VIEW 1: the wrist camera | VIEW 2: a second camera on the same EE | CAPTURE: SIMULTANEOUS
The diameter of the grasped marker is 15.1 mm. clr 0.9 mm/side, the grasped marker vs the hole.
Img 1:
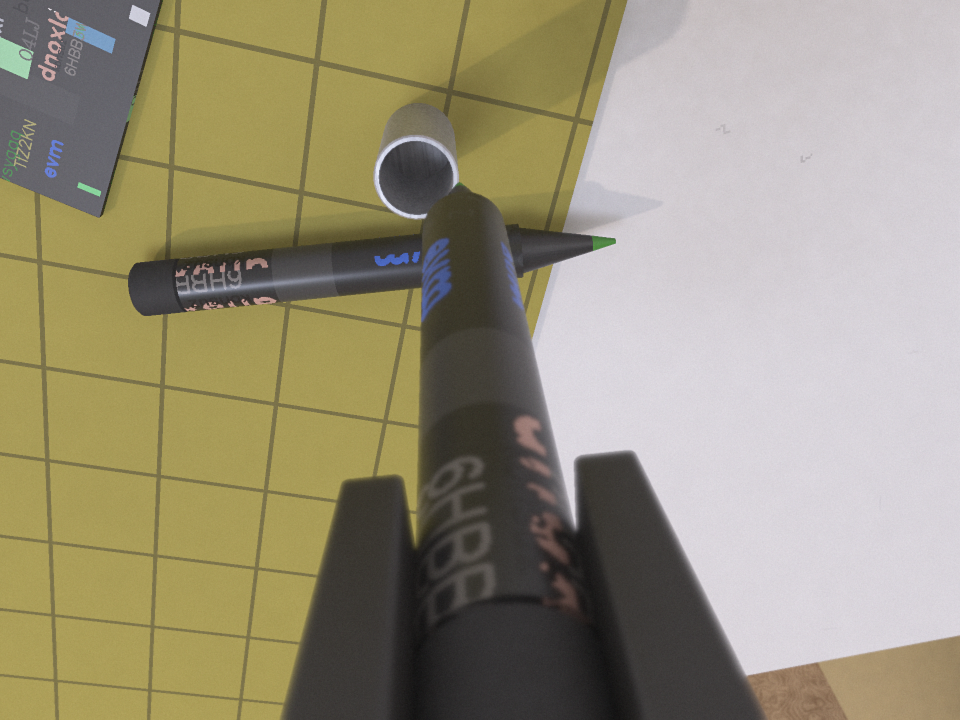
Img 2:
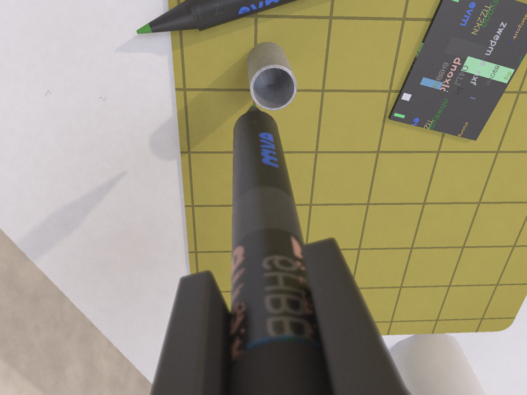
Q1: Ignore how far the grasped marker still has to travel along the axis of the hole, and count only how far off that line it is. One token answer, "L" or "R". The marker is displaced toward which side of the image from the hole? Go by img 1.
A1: R

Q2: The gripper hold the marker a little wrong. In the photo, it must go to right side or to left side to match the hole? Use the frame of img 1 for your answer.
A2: Left side

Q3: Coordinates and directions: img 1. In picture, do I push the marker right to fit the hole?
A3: No

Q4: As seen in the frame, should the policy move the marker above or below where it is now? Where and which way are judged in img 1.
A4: Below

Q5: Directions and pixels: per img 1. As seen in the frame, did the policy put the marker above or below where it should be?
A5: Above

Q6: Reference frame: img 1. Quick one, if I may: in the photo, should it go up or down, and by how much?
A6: Down, 1.4 mm

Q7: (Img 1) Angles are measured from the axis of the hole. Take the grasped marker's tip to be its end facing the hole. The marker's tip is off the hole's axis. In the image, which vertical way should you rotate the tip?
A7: Down

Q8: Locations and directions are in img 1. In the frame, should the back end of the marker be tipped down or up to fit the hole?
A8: up
